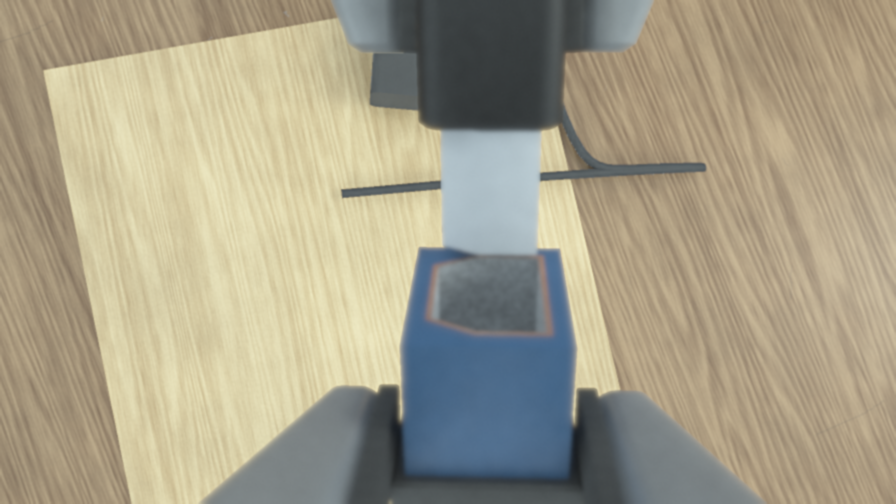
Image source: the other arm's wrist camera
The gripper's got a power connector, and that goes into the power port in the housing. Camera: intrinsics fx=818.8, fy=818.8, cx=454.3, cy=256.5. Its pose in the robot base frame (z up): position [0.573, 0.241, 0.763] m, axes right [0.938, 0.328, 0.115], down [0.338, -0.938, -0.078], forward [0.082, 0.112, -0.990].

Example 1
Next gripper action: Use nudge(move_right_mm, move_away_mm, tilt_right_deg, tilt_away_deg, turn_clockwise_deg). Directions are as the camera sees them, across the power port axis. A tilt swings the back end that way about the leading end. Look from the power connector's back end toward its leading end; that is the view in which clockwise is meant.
nudge(0.0, -15.6, 0, -2, 0)
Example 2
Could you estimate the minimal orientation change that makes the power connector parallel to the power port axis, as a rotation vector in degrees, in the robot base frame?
[2, 1, 0]
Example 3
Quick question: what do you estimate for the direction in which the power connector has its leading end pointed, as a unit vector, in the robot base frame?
[0.35, -0.81, -0.47]
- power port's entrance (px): [488, 291]
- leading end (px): [489, 229]
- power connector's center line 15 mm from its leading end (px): [490, 112]
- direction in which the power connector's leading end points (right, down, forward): [0.01, 0.92, 0.40]
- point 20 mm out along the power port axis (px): [490, 113]
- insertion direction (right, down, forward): [0.01, 0.90, 0.44]
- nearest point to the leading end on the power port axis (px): [488, 287]
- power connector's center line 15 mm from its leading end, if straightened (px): [490, 114]
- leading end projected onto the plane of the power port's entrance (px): [489, 233]
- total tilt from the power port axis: 2°
